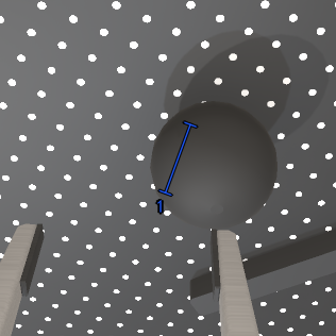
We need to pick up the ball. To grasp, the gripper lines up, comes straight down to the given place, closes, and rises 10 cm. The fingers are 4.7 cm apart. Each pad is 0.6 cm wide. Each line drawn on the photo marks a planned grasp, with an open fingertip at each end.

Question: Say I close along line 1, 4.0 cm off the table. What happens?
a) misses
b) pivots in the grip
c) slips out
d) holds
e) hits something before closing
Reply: e
